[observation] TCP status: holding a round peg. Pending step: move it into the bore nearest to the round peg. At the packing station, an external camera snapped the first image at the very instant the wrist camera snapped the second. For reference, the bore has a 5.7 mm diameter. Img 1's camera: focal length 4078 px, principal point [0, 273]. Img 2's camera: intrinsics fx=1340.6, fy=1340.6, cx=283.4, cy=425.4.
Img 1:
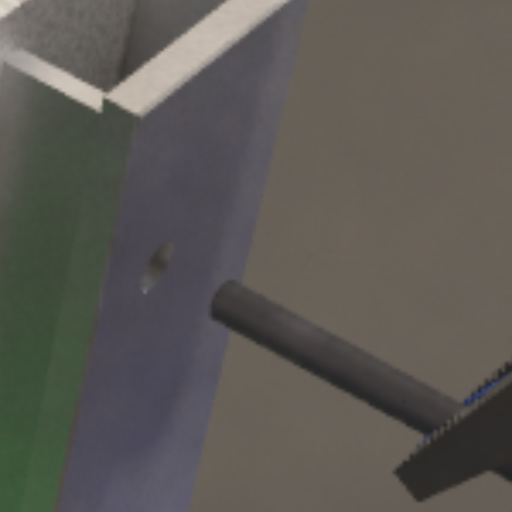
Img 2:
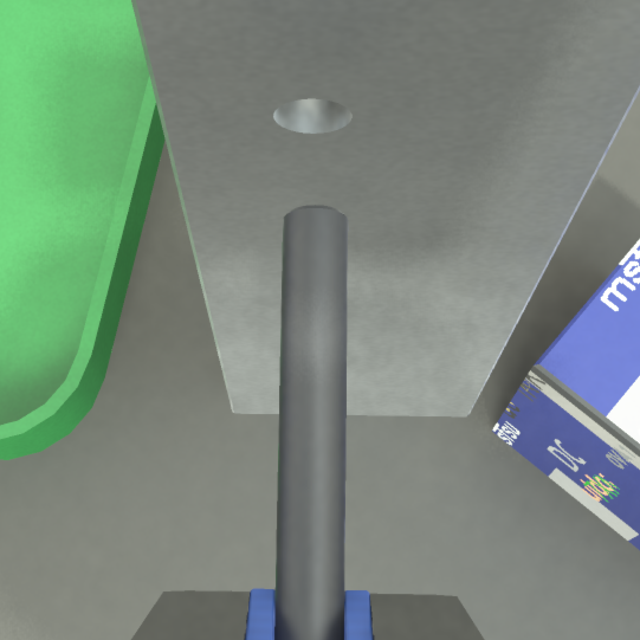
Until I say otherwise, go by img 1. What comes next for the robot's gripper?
It's lined up and straight, so slide it straight in.
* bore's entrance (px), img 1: [156, 266]
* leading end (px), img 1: [219, 297]
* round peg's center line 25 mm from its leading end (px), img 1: [428, 410]
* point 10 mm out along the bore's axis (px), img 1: [237, 310]
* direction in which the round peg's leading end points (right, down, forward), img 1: [-0.81, -0.45, 0.37]
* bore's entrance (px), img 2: [312, 116]
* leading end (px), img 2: [315, 215]
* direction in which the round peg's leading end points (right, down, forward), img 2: [0.02, -0.98, 0.21]
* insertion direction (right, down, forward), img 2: [0.02, -0.98, 0.21]
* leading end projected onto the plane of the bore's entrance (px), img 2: [317, 116]
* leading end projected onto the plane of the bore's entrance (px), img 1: [158, 264]
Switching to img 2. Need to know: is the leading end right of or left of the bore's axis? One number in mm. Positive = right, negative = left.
0.3
